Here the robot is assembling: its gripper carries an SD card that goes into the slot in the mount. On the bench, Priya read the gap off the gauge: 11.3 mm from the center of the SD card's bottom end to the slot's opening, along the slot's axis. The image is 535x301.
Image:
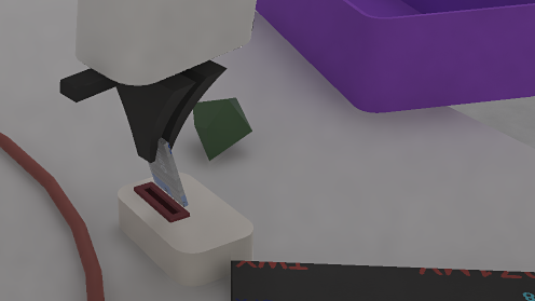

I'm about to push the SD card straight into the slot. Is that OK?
Not yet. Swing the SD card's top 14° right and 8° away from the camera, pivoting on its lower end. Shift the SD card 4 mm left and 14 mm away from the camera. Then slide it straight in.
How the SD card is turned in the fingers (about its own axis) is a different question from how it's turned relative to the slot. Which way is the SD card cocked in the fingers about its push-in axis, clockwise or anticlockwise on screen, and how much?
clockwise, 17°
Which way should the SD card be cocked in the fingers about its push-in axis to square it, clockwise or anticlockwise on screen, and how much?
anticlockwise, 17°
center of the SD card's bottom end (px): (171, 193)
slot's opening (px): (160, 199)
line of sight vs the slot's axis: 59°
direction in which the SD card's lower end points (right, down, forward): [0.30, 0.82, 0.49]
